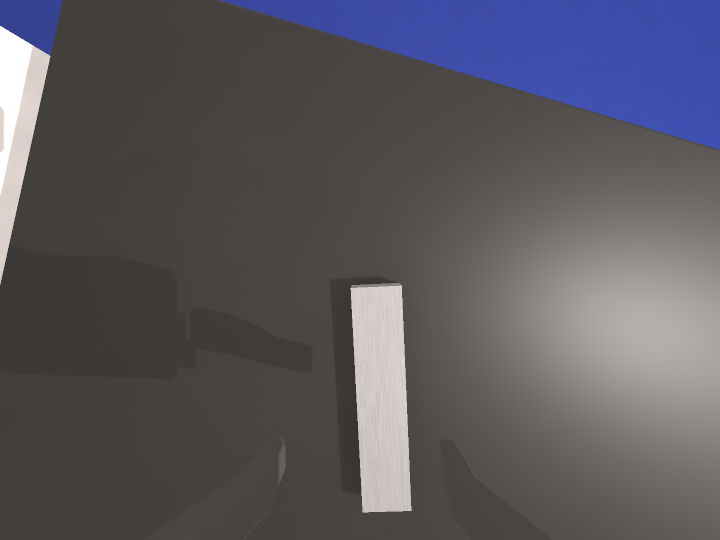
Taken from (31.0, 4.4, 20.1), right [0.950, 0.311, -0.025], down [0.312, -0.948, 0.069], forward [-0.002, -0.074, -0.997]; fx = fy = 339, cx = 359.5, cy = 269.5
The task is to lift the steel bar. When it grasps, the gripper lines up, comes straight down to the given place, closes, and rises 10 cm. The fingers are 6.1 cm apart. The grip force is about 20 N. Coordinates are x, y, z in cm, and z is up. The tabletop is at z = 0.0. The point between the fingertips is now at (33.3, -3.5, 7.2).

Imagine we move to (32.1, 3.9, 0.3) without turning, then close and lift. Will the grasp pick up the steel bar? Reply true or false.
false

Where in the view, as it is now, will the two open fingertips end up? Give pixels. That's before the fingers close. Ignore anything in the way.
(331, 259) and (436, 262)

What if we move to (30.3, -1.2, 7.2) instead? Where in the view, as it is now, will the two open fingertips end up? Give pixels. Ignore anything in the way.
(229, 375) and (384, 381)

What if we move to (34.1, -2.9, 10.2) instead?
(291, 500) and (490, 509)

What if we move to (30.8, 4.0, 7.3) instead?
(280, 254) and (442, 258)

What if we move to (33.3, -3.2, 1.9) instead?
(310, 389) and (420, 393)

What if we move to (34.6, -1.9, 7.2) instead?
(327, 423) and (482, 430)

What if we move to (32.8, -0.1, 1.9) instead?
(317, 333) and (429, 336)

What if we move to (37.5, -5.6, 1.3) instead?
(367, 445) and (474, 450)
